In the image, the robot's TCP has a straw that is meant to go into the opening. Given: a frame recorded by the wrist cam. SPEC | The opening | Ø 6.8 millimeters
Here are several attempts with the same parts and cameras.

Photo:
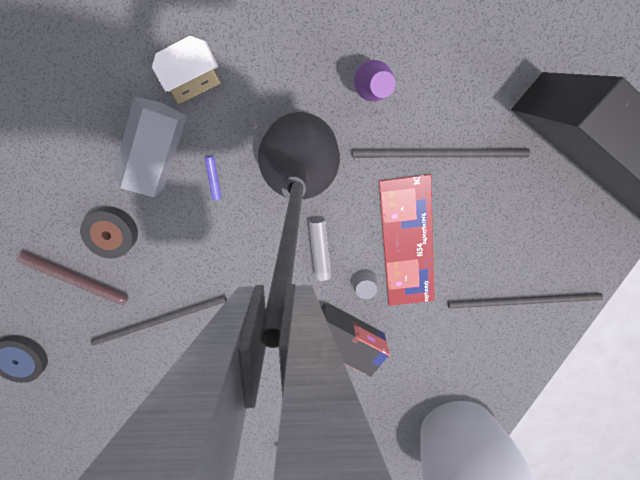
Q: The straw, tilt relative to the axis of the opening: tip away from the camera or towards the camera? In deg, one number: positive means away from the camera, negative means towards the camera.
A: 0

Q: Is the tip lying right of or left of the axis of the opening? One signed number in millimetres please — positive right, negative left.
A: 1.9
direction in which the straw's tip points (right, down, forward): [0.00, -0.40, 0.92]

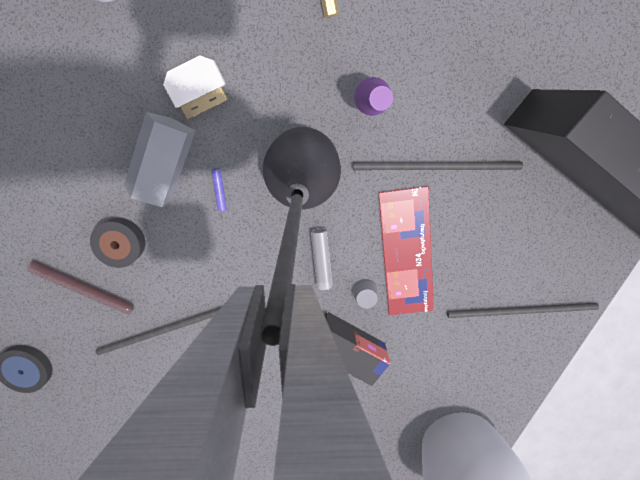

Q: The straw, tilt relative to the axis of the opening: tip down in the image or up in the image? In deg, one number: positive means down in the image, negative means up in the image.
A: 0

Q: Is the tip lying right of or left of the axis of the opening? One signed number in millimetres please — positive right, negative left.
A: 0.3
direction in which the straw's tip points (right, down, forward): [-0.01, -0.35, 0.94]

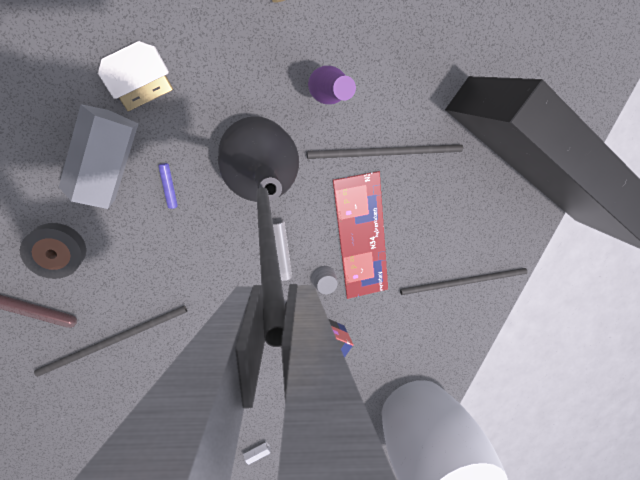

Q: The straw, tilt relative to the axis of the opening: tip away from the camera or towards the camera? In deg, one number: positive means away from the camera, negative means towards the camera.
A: 1

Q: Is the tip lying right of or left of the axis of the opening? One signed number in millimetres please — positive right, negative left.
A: -4.7
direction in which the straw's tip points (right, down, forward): [-0.15, -0.38, 0.91]

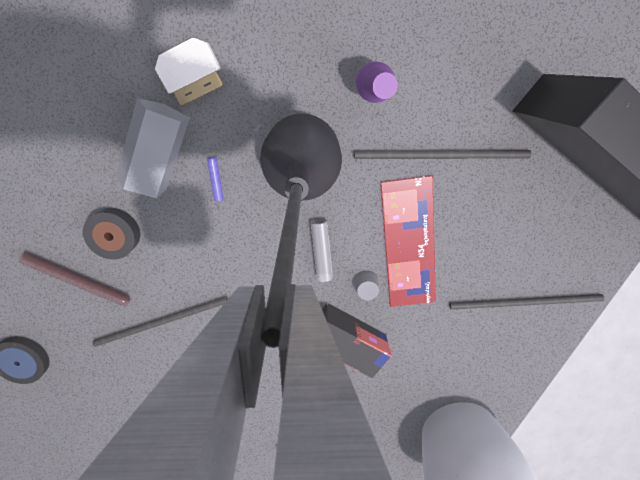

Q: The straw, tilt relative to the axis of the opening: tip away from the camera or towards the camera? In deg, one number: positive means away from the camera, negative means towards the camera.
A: 0

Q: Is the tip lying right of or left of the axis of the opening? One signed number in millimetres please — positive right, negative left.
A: 0.0
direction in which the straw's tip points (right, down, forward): [-0.01, -0.39, 0.92]

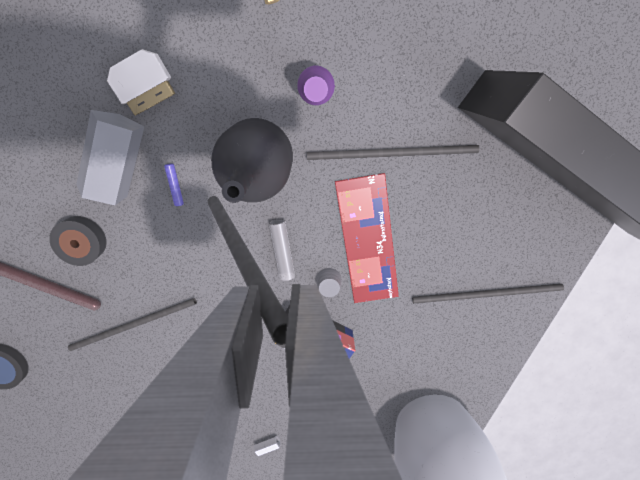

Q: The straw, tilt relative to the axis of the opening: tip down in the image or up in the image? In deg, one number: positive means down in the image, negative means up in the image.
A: 2

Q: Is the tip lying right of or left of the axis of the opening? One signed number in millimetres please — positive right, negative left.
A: -6.8
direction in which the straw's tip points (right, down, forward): [-0.35, -0.33, 0.87]

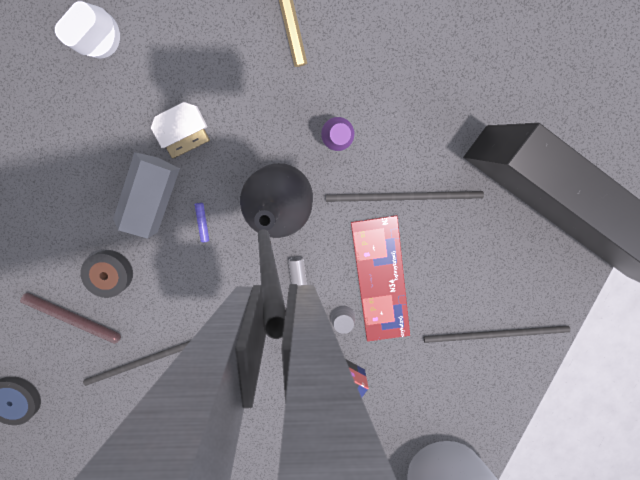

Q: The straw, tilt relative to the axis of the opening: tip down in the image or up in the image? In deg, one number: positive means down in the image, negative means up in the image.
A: 3

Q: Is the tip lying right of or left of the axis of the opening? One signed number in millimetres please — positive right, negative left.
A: 3.1
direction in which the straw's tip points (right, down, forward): [-0.16, -0.19, 0.97]

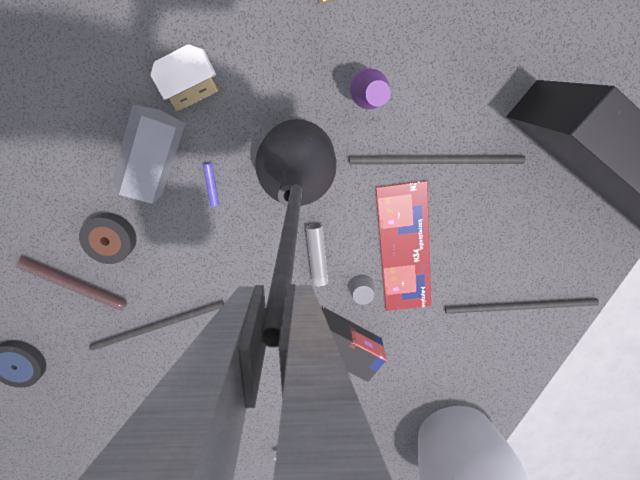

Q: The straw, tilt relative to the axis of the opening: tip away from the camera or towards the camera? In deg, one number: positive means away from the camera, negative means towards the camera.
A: 0

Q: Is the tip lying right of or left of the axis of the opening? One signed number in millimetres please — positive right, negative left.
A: 2.8
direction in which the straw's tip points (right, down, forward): [-0.01, -0.39, 0.92]

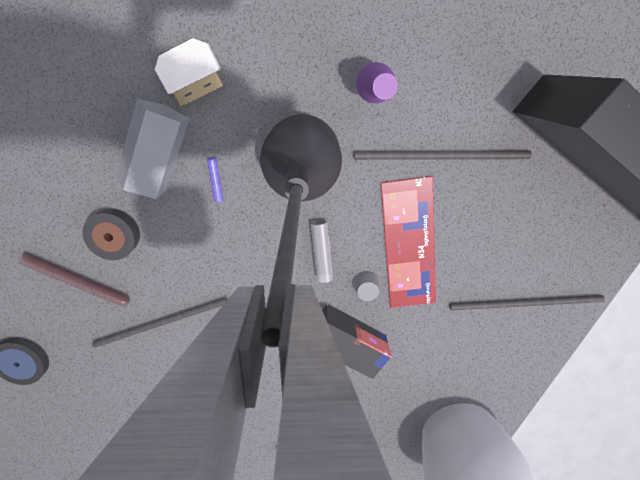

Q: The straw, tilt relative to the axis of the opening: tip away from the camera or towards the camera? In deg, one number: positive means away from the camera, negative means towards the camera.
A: 0

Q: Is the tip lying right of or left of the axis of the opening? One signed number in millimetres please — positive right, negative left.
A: 0.0
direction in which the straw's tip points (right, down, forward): [-0.01, -0.39, 0.92]
